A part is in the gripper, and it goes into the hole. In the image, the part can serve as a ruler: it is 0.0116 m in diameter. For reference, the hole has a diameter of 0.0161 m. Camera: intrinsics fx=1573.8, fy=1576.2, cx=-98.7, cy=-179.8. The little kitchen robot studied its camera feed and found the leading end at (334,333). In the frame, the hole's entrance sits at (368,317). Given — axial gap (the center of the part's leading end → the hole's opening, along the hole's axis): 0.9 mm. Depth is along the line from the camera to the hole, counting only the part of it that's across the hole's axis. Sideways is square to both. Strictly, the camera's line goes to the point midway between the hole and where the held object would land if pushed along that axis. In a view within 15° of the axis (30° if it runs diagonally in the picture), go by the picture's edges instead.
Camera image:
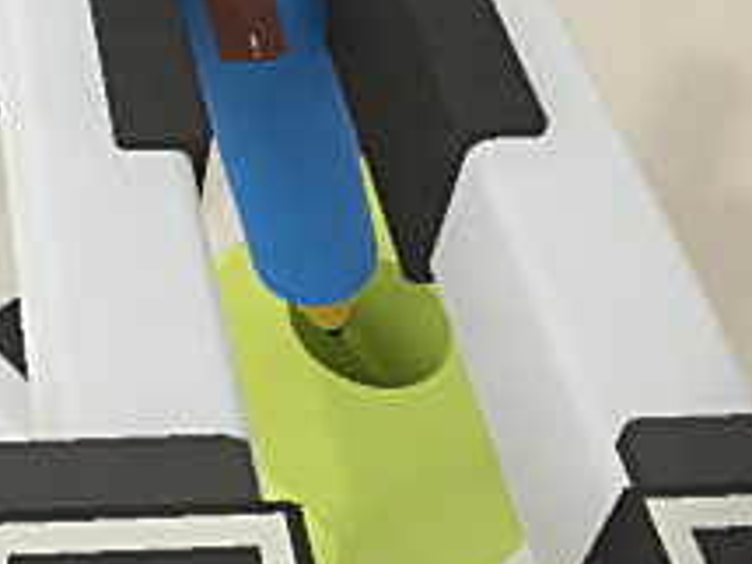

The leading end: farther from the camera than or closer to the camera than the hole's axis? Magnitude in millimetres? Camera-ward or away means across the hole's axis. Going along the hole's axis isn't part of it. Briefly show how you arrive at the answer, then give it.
Leading end at (334,333), hole at (368,317)
Gap along the axis ≈ 0.9 mm
Pushed straight in, it lands at (333,338)
Its miss has a component of 32.0 px closer to the camera
Scale that way ≈ 8.03 px/mm
Offset = 32.0 / 8.03 = 4.0 mm
Final answer: Closer, 4.0 mm

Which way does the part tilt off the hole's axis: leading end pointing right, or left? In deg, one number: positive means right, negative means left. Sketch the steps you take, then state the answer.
Leading end at (334,333)
30 mm back along its center line: (288,151)
If it were straight, that would be at (394,121)
The difference has a component of 91.7 px left
At about 12.1 px/mm, that's 91.7 / 12.1 = 7.6 mm
Its rear end leans asin(7.6 / 30) = 15° that way, so its leading end points right
Final answer: 15

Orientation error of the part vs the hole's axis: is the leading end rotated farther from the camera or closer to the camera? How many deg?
Farther, 12 degrees

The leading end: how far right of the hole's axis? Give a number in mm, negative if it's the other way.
-2.6

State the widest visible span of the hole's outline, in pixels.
173 px

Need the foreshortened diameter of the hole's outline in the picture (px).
126 px

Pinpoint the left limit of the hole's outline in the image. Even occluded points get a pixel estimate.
(289,288)

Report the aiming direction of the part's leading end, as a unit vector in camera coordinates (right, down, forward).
[0.30, 0.73, 0.62]
